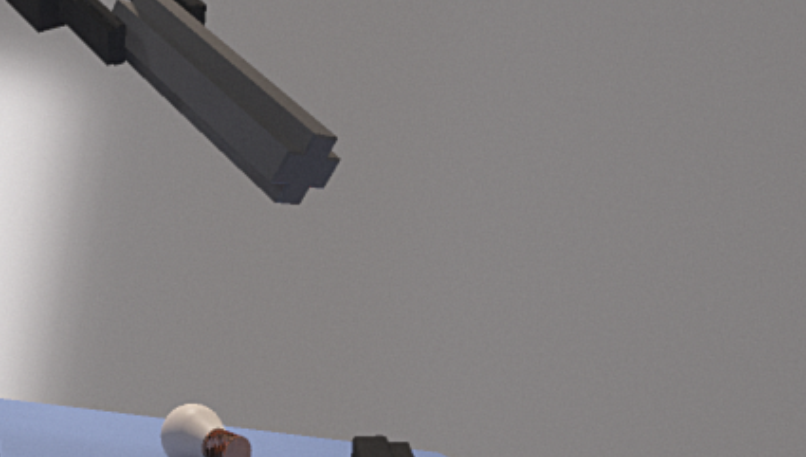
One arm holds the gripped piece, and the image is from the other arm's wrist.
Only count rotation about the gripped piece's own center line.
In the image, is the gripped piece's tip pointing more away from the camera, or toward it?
Toward
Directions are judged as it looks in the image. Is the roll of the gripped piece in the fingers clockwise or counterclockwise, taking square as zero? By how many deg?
Clockwise, 27 deg
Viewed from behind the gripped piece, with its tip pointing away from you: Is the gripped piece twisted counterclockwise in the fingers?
Yes
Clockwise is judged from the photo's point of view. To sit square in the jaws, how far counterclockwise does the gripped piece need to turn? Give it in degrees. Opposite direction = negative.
27
